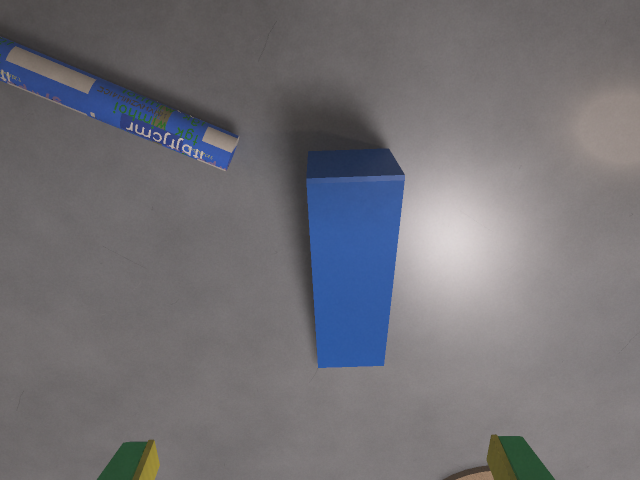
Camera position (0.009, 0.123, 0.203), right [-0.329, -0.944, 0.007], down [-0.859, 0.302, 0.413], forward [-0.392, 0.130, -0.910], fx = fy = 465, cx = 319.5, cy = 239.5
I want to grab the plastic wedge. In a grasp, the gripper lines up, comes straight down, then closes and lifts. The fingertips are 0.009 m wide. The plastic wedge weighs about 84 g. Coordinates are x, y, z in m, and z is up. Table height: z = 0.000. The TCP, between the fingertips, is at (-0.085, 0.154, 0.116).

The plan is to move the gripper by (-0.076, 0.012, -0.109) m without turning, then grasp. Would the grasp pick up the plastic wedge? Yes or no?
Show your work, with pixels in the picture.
Open fingertips: (267, 386) and (425, 383)
Their height above the table: 0.007 m
Way in: clear.
Between the pads: nothing. They close 0.017 m to the side of it.
Answer: No
